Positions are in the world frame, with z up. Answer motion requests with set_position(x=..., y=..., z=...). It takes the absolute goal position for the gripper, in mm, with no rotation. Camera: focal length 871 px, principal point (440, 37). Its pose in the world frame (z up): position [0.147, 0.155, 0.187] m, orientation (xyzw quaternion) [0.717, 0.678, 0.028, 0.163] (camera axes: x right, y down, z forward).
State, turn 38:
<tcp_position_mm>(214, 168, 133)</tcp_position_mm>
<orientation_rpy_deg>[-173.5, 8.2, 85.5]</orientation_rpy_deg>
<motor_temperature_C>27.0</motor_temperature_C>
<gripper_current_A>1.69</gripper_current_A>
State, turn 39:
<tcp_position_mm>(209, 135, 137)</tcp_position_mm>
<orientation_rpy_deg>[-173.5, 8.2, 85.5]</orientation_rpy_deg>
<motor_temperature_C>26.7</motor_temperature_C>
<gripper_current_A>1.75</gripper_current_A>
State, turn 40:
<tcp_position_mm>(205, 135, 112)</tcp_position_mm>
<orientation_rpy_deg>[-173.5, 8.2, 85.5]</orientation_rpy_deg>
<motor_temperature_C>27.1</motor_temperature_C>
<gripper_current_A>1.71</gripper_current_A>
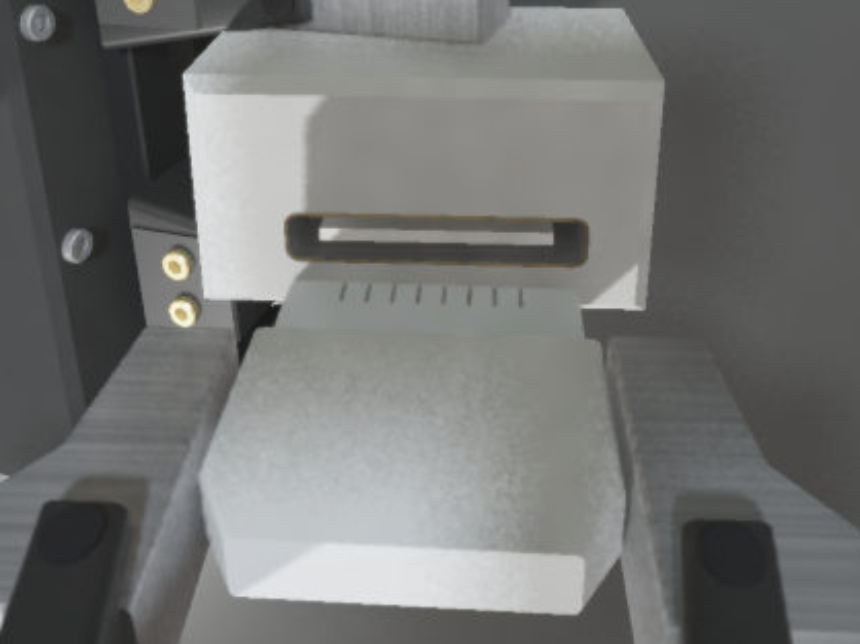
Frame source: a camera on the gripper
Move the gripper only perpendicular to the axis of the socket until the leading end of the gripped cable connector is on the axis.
set_position(x=197, y=136, z=112)
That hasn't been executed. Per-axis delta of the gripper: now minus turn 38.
(-9, -33, -21)
